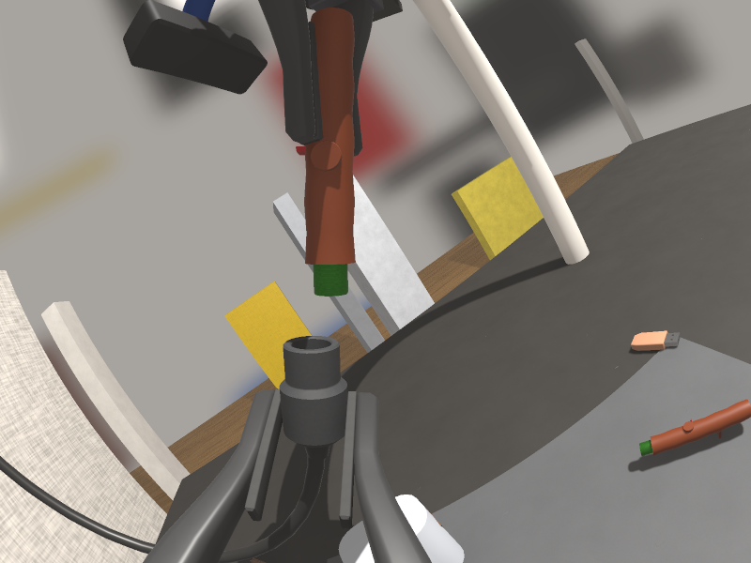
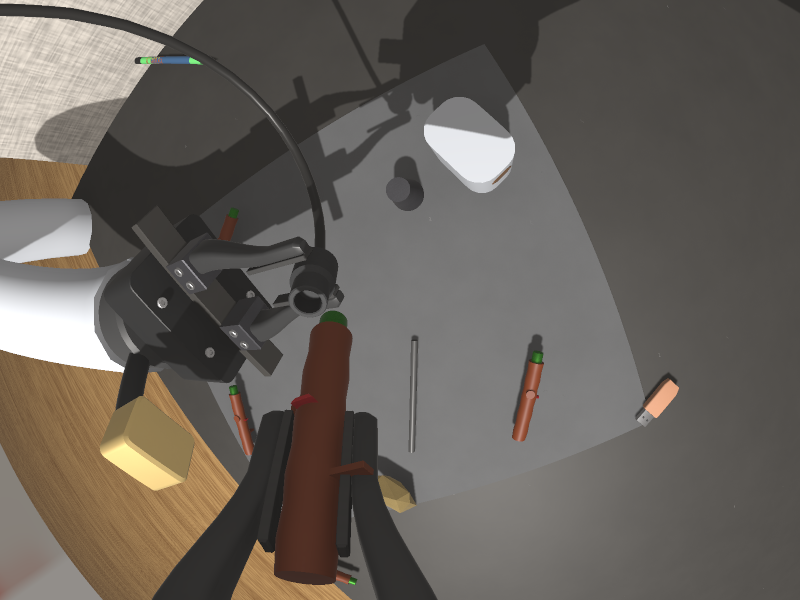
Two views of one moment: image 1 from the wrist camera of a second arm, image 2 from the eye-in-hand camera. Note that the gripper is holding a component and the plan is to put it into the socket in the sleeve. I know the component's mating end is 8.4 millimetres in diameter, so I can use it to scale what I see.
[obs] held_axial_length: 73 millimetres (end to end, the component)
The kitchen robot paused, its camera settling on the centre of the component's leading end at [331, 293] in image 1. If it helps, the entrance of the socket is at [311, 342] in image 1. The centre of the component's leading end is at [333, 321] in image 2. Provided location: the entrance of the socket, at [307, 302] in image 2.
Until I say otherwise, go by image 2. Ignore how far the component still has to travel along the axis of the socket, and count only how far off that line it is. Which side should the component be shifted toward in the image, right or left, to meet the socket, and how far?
Left, 9.0 mm

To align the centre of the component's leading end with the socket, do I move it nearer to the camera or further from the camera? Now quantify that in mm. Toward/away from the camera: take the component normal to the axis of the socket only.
further, 3.0 mm

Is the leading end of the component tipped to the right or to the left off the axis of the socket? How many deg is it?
0°

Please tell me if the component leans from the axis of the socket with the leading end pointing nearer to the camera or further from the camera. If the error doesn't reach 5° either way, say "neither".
neither
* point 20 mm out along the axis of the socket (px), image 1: [308, 253]
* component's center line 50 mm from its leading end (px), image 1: [330, 93]
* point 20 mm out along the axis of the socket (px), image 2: [297, 345]
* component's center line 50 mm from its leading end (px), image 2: [314, 472]
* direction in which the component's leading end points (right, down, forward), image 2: [-0.04, -0.60, 0.80]
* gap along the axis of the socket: 9.9 mm
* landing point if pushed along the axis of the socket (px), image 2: [336, 300]
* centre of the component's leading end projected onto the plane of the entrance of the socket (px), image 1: [332, 333]
